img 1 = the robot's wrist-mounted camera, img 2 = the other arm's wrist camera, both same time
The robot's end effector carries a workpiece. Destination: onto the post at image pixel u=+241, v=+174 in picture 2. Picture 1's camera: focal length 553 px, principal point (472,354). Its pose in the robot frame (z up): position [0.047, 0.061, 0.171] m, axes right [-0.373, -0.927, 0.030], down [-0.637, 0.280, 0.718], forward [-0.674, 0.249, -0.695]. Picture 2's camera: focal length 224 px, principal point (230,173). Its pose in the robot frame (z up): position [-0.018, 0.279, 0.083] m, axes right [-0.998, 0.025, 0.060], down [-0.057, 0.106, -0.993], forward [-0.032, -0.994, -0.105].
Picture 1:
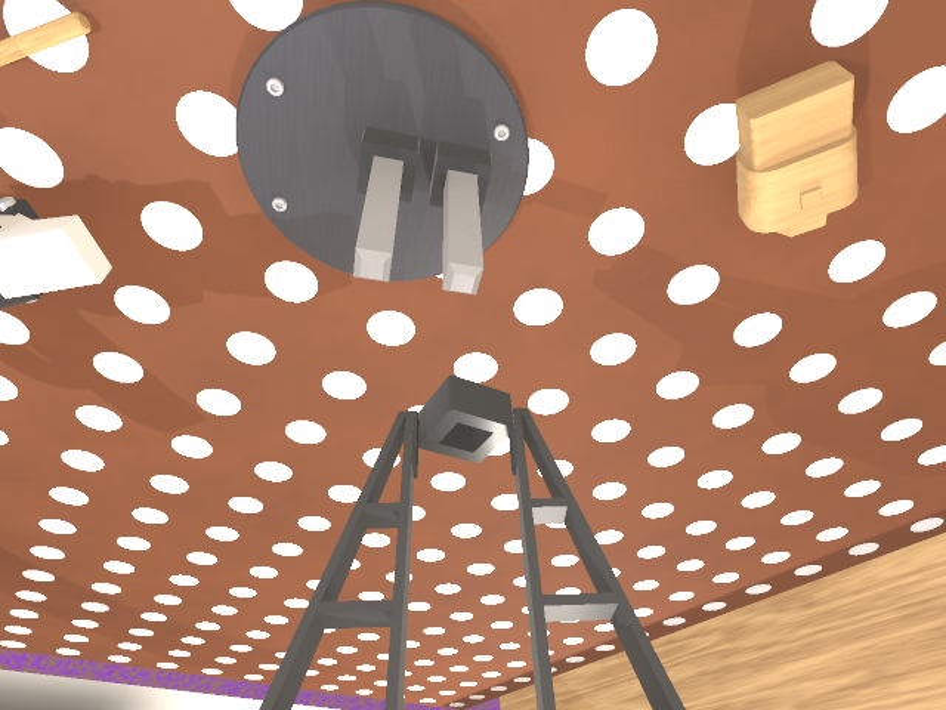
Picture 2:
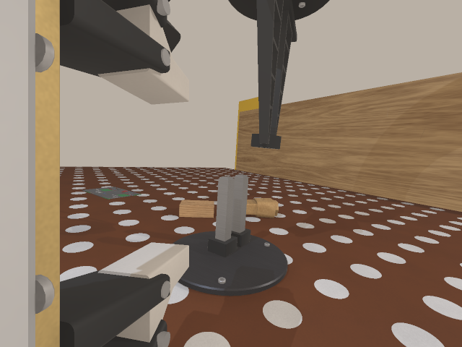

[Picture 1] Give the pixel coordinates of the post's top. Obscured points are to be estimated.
(462,283)
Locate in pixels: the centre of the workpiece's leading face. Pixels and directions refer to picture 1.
(464,403)
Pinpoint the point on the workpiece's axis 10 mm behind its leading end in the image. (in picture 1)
(465,437)
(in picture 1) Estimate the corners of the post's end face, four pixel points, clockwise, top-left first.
(454,273), (475,276), (471,293), (450,290)
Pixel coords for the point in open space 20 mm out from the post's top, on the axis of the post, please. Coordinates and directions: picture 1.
(464,339)
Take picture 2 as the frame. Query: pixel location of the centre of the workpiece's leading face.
(265,147)
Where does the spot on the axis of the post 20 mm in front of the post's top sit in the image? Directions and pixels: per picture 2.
(243,150)
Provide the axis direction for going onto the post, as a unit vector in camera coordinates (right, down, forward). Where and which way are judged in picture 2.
[-0.06, 0.99, 0.10]
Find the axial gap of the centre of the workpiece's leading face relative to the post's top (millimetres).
23.5
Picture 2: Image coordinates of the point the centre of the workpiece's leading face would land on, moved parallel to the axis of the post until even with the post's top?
(262,177)
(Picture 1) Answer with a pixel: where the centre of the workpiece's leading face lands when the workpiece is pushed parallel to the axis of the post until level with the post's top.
(462,336)
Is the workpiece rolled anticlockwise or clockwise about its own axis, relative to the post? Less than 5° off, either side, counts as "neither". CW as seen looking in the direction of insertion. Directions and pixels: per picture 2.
Clockwise
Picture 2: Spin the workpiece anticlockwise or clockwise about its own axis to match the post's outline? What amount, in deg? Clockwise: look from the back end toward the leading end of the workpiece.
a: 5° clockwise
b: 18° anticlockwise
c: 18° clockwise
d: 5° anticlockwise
b
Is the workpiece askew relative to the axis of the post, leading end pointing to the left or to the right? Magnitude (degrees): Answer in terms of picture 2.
2° left
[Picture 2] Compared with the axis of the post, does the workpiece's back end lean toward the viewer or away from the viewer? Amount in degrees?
1° away
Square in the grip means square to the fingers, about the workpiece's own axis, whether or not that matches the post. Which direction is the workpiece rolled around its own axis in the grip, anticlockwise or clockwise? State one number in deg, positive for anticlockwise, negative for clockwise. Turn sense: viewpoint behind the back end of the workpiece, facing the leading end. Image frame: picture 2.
-30
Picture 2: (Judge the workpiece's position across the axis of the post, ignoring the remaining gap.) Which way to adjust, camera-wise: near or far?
Far.
